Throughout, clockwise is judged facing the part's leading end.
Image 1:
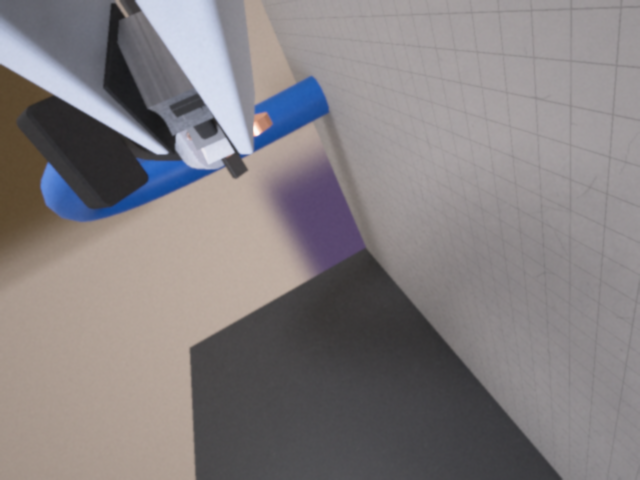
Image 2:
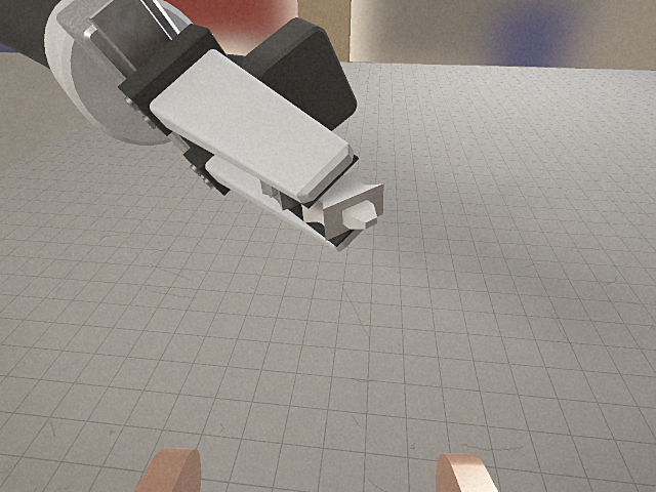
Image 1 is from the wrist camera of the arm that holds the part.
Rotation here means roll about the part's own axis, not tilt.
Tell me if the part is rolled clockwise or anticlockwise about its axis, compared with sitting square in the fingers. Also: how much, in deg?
Clockwise, 26°
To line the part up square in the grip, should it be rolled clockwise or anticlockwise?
Anticlockwise
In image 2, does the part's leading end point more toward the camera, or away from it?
Toward
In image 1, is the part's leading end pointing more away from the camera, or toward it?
Away
